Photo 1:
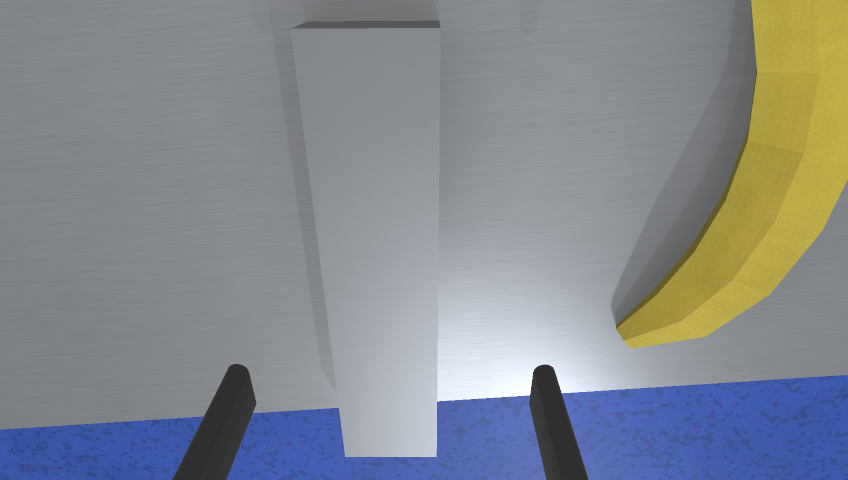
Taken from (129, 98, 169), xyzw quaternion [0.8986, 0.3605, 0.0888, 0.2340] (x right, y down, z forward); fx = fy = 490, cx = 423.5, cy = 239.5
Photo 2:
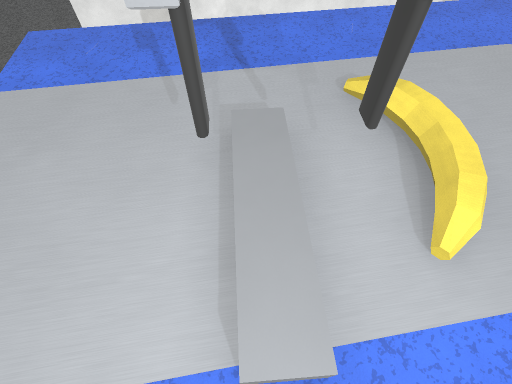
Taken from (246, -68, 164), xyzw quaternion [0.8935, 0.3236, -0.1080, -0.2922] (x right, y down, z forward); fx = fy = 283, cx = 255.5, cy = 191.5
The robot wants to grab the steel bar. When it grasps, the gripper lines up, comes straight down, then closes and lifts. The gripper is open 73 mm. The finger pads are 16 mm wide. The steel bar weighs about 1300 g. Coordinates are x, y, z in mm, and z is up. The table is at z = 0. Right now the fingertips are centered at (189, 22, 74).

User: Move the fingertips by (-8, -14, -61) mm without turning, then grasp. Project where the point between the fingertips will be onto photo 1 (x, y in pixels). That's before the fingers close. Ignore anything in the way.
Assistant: (361, 272)

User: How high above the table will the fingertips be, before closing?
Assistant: 13 mm

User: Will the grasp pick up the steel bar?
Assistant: Yes
